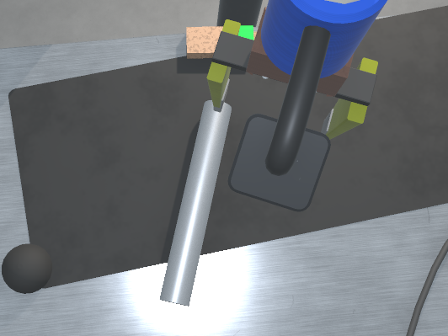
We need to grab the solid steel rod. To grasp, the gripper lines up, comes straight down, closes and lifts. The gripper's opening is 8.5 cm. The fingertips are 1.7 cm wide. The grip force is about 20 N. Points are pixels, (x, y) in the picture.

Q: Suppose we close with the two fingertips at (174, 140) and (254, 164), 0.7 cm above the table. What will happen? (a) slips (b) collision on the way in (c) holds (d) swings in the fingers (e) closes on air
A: d
